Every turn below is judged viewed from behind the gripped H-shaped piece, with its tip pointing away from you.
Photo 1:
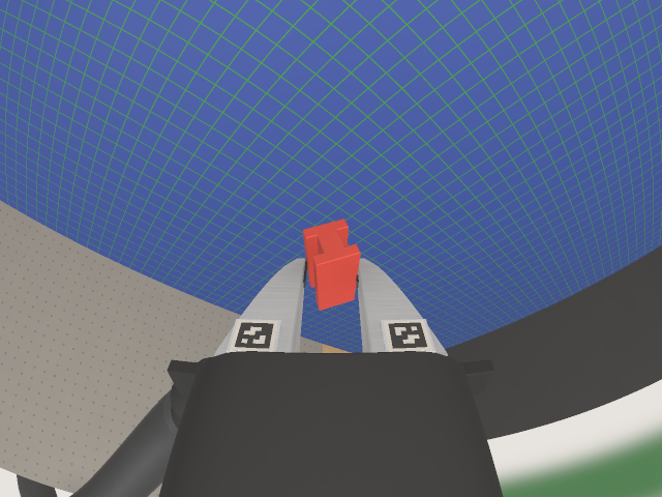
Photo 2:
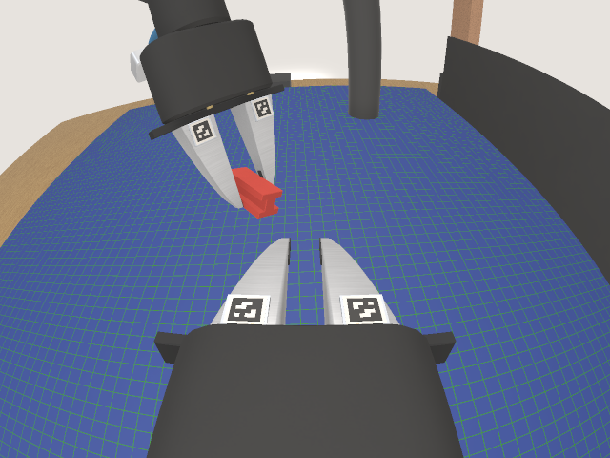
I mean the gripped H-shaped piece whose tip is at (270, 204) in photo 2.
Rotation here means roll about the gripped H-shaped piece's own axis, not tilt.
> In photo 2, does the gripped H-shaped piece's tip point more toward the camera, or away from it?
toward
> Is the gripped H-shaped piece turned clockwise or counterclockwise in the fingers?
counterclockwise
